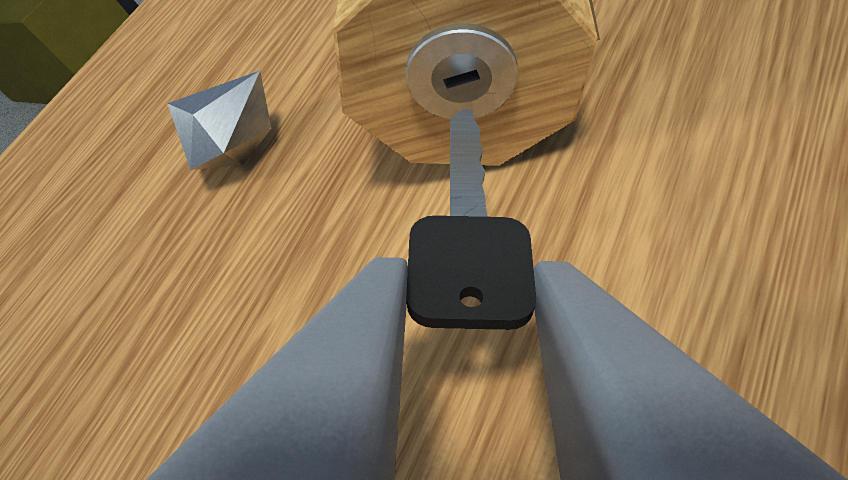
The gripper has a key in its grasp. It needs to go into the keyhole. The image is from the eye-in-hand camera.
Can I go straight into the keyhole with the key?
Not yet. Turn the key 22 deg anticlockwise, as seen from its rear end. Shift the key 1.0 mm to the left and 3.9 mm toward the viewer. Then push it straight in.
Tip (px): (466, 113)
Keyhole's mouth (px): (461, 79)
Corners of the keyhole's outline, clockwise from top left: (442, 79), (476, 69), (480, 78), (447, 88)
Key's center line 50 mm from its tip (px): (471, 316)
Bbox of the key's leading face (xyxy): [461, 109, 472, 117]
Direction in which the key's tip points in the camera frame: [0.02, -0.80, 0.60]
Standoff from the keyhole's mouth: 6.5 mm
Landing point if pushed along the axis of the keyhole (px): (466, 93)
